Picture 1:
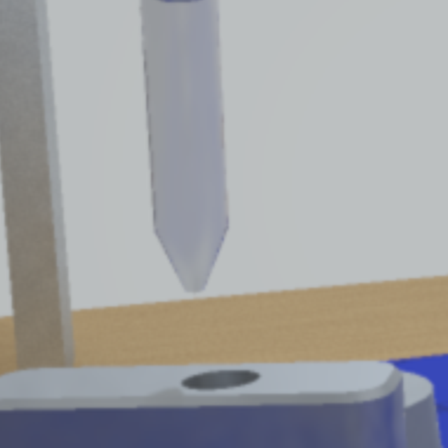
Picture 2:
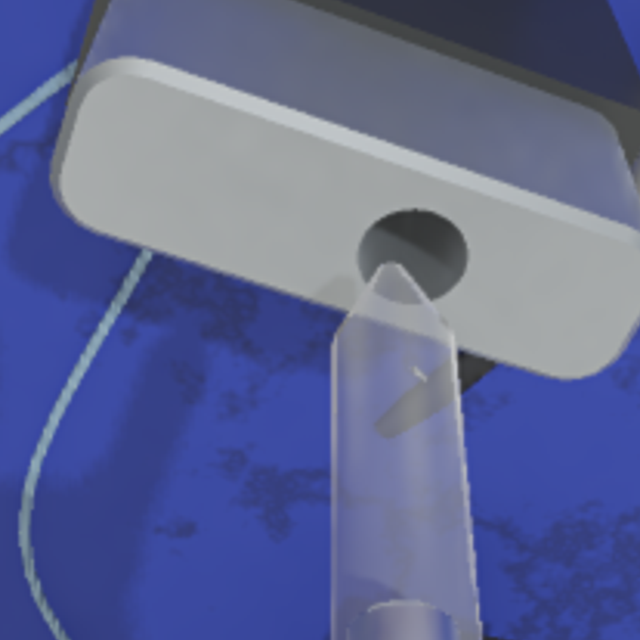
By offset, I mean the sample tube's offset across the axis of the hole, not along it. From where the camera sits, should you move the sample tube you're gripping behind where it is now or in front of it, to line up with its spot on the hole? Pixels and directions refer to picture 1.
In front

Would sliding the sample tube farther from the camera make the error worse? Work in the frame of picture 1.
Yes

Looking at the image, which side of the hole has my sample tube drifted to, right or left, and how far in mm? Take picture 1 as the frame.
Left, 4 mm

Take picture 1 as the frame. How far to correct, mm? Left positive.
-4 mm

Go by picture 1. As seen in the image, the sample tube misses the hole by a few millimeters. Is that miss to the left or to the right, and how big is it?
To the left, 4 mm

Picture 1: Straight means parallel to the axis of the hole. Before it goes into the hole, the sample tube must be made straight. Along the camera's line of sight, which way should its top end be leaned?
Away from the camera

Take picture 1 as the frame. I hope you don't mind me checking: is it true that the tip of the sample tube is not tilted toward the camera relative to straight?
Yes
